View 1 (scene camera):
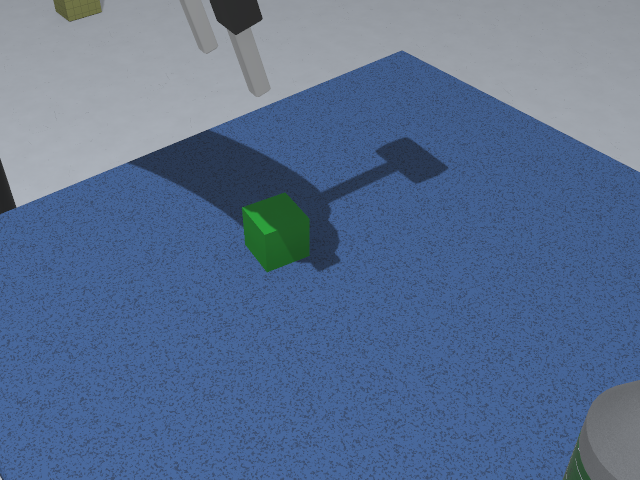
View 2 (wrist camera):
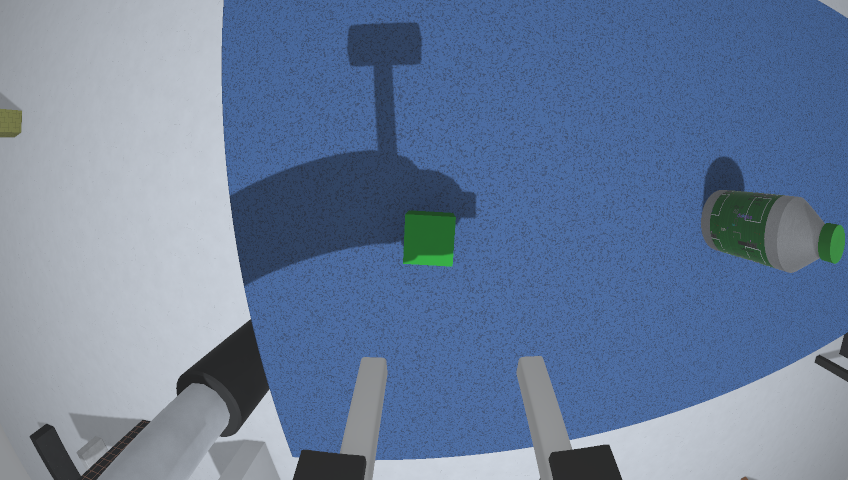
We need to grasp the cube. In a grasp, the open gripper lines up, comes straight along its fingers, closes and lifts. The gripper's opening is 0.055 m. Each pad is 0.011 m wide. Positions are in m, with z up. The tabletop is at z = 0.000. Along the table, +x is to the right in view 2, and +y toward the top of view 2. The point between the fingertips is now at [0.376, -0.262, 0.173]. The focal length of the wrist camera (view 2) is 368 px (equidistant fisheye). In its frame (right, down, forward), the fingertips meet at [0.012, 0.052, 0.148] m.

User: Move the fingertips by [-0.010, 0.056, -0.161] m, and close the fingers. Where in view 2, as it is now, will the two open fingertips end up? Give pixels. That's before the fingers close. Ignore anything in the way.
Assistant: [397, 205] and [464, 205]

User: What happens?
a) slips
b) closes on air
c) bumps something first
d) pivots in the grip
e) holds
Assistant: e
